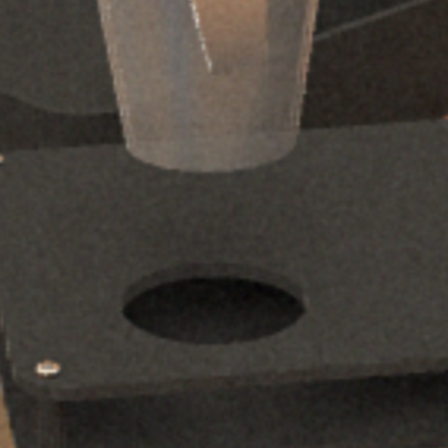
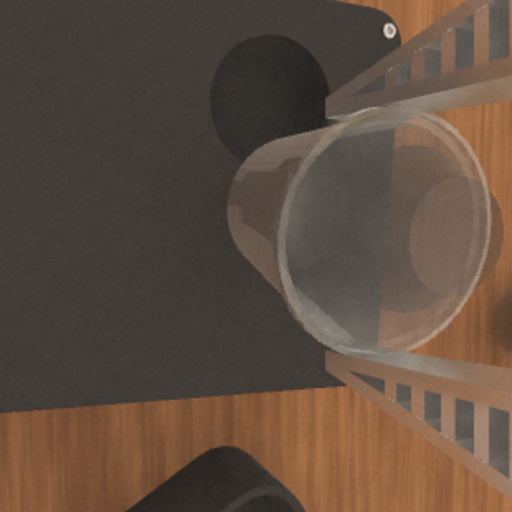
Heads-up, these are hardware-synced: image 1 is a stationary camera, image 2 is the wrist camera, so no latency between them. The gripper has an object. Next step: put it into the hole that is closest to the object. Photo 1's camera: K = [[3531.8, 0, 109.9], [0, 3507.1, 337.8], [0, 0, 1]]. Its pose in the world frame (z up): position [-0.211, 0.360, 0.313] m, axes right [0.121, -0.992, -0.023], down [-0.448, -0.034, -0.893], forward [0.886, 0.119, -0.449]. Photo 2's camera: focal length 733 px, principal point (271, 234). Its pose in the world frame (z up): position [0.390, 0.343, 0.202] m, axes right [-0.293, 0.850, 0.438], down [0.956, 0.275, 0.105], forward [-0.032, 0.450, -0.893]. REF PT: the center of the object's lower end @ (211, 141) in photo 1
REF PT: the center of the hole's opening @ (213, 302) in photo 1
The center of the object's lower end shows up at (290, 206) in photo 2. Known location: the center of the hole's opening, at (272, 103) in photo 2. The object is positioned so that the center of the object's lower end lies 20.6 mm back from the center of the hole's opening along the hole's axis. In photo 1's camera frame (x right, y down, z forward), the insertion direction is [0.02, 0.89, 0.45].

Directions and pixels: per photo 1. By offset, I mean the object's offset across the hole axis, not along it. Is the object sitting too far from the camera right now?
Yes
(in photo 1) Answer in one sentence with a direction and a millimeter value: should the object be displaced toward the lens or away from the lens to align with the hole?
It should be displaced 25 mm toward the lens.
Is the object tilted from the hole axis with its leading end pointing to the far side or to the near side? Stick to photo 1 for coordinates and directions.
near side
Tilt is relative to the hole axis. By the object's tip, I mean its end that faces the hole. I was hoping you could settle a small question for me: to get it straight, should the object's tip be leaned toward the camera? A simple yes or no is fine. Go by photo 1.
No
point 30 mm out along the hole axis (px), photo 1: (211, 149)
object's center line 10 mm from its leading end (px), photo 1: (210, 90)
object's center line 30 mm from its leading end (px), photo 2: (363, 227)
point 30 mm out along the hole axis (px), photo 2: (334, 95)
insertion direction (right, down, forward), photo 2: [-0.44, -0.10, 0.89]
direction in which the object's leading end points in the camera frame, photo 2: [-0.44, -0.16, 0.88]
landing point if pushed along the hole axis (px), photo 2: (252, 200)
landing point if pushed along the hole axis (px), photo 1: (212, 243)
